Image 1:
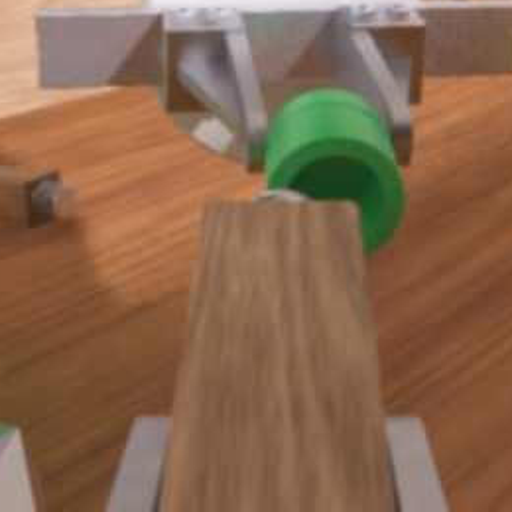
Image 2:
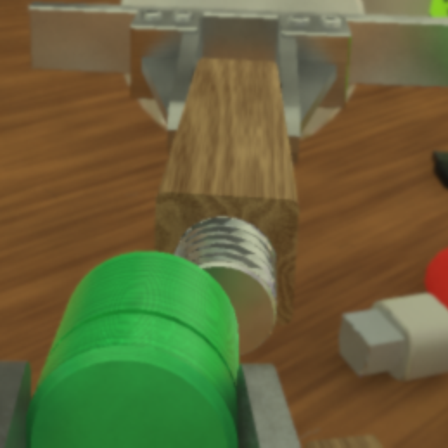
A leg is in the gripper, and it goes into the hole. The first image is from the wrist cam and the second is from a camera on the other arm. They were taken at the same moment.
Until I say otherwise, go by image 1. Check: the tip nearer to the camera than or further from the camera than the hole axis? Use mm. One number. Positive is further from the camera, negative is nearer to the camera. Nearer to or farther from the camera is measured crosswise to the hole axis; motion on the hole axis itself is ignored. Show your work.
Image 1: tip at (280, 236), hole at (335, 201)
Image 2: tip at (221, 312), hole at (150, 333)
Let g be the gap along the axis, d the offset away from image 1's camera, and s the offset to the right in image 1
s ≈ -9.1 mm
In image 1 it looks 4.0 mm out along the axis: 0.43 g + 0.9 d + 0.06 s = 4.0
In image 2 it looks 4.6 mm out along the axis: 0.5 g - 0.87 d - 0.05 s = 4.6
Solving: g = 9.3 mm, d = 0.6 mm
Answer: 0.6
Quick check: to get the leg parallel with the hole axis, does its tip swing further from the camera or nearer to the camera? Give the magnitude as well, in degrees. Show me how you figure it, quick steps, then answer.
Tip at (280, 236)
50 mm back along its center line: (278, 414)
If it were straight, that would be at (285, 455)
The difference has a component of 39.4 px nearer to the camera
At about 7.97 px/mm, that's 39.4 / 7.97 = 4.9 mm
Its back end leans asin(4.9 / 50) = 6° that way, so its tip points further from the camera
Answer: 6 degrees nearer
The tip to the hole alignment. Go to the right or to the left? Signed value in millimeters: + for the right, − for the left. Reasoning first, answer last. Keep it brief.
Tip at (280, 236), hole at (335, 201)
Gap along the axis ≈ 9.3 mm
Pushed straight in, it lands at (279, 209)
Its miss has a component of 56.0 px to the left
Scale that way ≈ 6.15 px/mm
Offset = 56.0 / 6.15 = 9.1 mm
Answer: 9.1
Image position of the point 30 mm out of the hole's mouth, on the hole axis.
(349, 299)
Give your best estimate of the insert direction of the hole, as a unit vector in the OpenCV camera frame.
[-0.04, -0.28, 0.96]
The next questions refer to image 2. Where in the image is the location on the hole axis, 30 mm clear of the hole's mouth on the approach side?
(168, 238)
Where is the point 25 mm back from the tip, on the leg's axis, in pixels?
(227, 225)
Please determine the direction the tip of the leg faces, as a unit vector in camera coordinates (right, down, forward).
[-0.11, 0.28, -0.95]
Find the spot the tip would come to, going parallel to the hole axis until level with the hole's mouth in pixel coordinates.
(219, 347)
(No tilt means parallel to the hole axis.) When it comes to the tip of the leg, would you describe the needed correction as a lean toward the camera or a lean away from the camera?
Toward
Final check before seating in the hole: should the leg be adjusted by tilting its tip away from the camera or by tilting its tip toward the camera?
It should be adjusted by tilting its tip 6° toward the camera.
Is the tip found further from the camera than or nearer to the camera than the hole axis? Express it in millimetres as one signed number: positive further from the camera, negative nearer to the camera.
0.7
